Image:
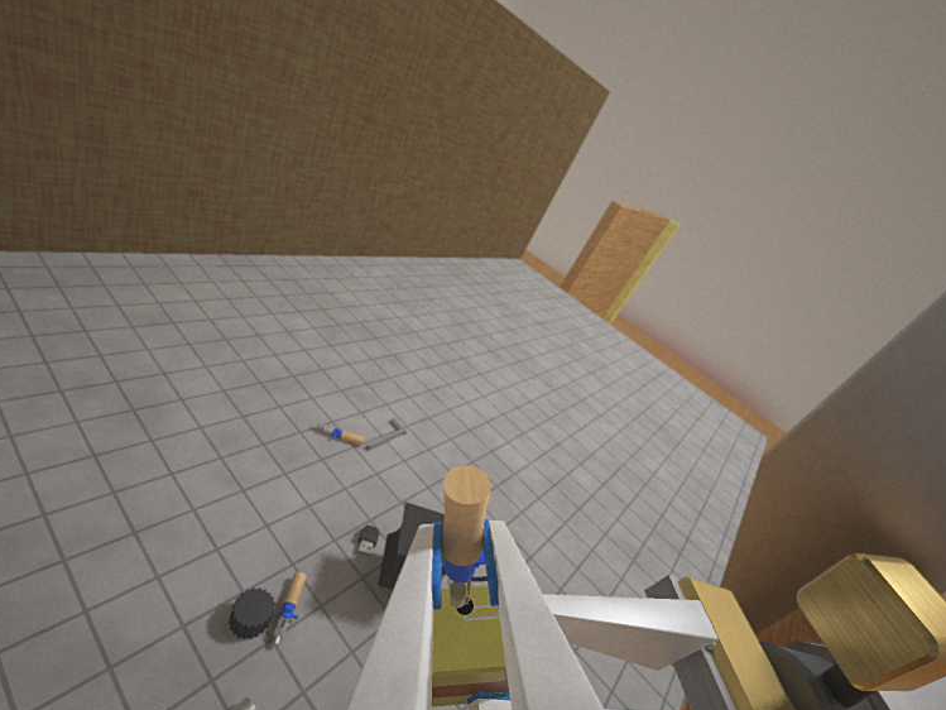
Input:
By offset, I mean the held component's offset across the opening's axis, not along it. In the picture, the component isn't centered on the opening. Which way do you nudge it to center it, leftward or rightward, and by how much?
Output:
Rightward, 2 mm

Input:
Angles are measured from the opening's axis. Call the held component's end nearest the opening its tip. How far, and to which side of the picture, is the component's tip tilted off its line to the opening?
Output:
4° to the left

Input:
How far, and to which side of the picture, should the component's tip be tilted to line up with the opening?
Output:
4° to the right

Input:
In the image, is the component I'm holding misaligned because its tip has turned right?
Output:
No

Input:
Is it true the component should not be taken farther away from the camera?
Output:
No

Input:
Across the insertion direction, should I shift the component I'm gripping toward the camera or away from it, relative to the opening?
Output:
I should shift it away from the camera.

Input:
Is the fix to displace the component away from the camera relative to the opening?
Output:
Yes
